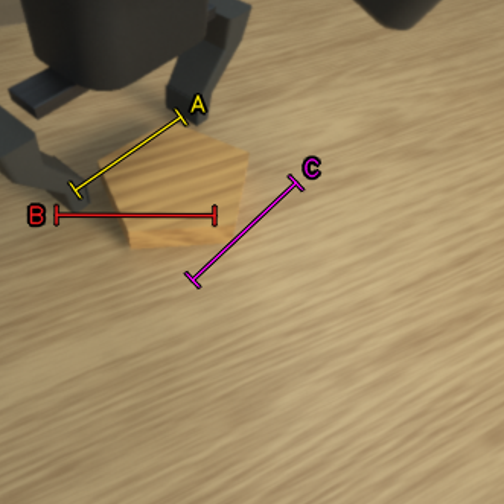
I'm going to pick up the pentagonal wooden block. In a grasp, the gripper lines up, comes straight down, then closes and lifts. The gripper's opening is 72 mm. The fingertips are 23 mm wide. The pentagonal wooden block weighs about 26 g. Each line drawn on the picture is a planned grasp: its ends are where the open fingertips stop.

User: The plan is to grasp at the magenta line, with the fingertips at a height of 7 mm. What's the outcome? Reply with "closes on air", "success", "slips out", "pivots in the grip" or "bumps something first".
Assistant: slips out
